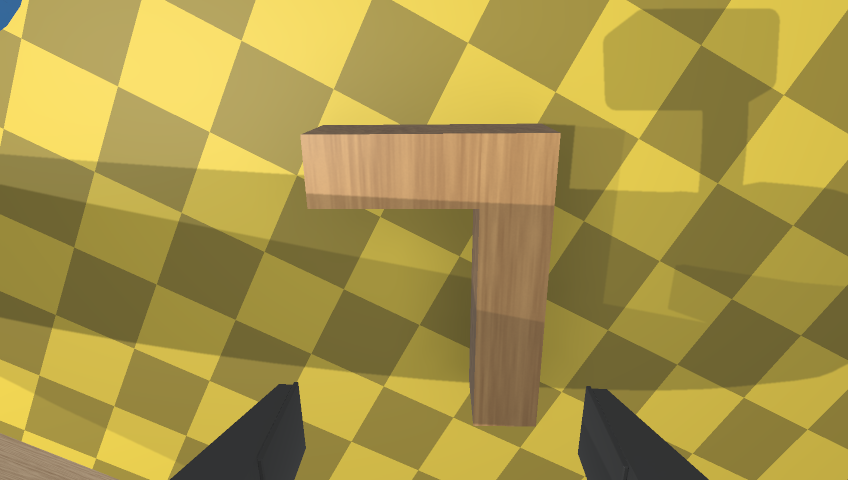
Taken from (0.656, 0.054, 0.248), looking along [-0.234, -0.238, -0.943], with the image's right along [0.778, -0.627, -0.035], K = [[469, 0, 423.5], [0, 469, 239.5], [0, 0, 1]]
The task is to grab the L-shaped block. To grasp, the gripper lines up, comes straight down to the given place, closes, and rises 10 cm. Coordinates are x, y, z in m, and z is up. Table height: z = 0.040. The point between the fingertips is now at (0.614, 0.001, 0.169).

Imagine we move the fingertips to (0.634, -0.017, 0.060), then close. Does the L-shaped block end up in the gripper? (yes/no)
yes
